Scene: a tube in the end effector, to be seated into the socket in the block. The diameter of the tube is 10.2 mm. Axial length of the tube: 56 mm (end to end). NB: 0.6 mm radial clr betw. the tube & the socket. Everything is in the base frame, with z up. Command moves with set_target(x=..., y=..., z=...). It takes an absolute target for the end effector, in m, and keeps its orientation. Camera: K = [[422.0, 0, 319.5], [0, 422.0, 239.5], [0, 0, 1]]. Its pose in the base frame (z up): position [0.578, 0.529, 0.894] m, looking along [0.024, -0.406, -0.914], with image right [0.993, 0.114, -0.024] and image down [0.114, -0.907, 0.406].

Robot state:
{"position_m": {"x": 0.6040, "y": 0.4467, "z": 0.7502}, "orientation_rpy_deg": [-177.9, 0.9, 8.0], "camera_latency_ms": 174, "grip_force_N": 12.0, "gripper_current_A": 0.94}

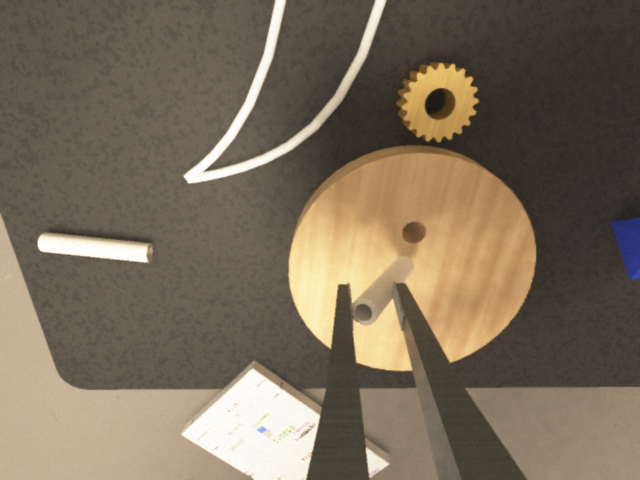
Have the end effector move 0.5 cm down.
set_target(x=0.6040, y=0.4467, z=0.7452)

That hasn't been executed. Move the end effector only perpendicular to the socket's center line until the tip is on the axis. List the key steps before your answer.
Now at {"x": 0.6040, "y": 0.4467, "z": 0.7502}
Move by {"x": 0.0045, "y": 0.0125, "z": 0.0000}
x: 0.6040 + 0.0045 = 0.6085
y: 0.4467 + 0.0125 = 0.4592
z: 0.7502 + 0.0000 = 0.7502
Answer: set_target(x=0.6085, y=0.4592, z=0.7502)
